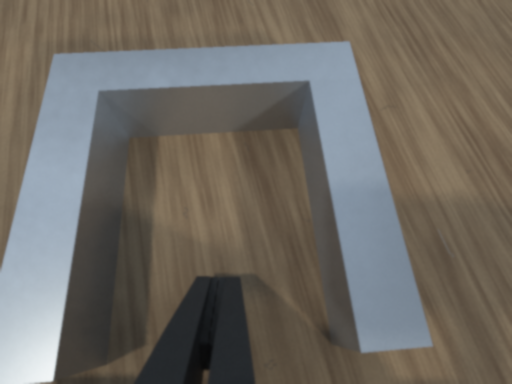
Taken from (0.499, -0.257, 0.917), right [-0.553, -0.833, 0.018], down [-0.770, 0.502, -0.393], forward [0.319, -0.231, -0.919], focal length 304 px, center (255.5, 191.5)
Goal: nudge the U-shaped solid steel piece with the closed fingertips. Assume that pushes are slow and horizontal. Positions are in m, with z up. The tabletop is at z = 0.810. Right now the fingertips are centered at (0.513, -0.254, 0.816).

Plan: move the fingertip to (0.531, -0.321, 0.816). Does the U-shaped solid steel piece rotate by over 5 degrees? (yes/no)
yes

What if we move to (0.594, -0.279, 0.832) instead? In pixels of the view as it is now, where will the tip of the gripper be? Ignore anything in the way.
(162, 55)

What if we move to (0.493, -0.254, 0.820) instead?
(254, 349)
